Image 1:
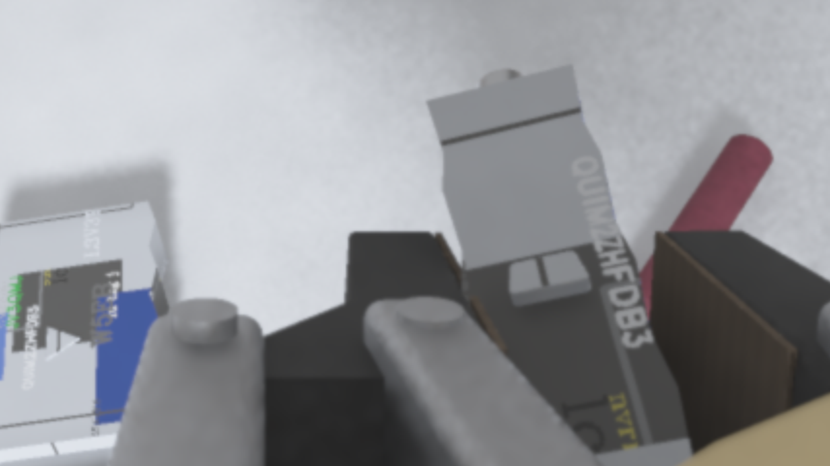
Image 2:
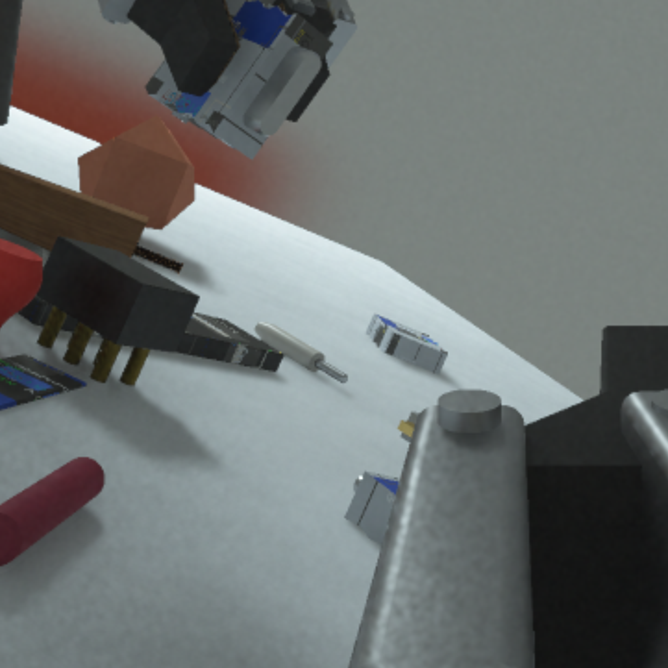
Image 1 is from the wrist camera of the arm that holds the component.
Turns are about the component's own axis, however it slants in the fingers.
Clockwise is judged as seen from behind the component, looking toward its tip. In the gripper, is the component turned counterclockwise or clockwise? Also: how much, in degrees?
19.3° counterclockwise
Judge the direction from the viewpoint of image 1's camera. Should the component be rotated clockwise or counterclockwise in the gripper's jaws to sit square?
Clockwise
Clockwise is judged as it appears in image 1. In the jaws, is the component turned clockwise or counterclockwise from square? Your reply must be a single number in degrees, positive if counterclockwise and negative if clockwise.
+19.3
